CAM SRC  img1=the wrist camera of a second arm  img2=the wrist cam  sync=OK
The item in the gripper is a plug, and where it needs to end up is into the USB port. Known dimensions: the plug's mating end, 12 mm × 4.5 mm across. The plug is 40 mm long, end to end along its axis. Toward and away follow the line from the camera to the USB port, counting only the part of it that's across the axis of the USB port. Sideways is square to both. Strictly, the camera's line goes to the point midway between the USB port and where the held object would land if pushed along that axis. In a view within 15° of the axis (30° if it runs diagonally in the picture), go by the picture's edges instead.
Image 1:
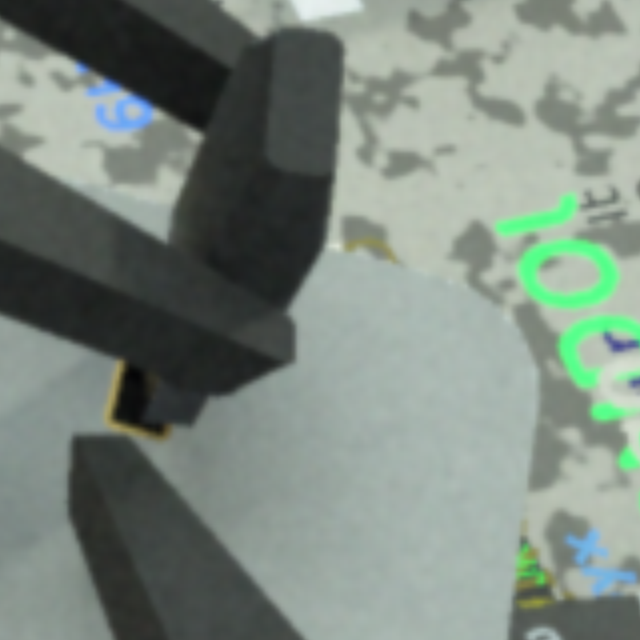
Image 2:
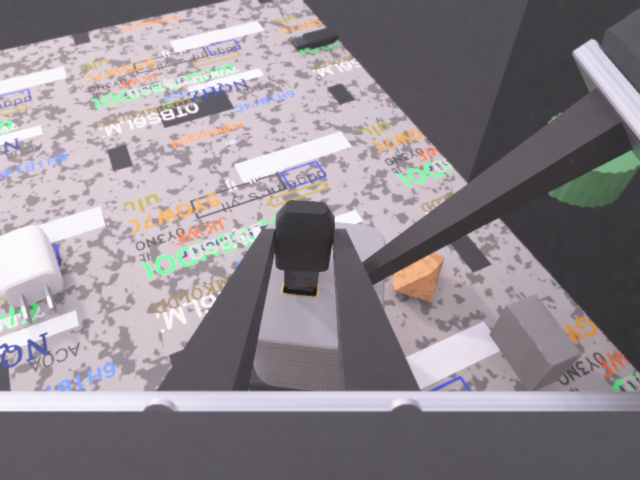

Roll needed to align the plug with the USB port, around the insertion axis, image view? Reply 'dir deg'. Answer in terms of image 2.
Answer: cw 6.8
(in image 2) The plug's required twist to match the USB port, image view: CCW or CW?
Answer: CW
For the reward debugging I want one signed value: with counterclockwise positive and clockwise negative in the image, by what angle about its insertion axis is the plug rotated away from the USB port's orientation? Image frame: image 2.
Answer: 6.8°
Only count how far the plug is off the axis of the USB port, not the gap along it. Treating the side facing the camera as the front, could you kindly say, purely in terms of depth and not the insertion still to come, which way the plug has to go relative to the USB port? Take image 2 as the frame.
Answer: Toward the front
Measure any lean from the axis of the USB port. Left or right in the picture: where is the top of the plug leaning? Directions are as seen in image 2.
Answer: Right
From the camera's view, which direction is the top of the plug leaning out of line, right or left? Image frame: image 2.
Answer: Right
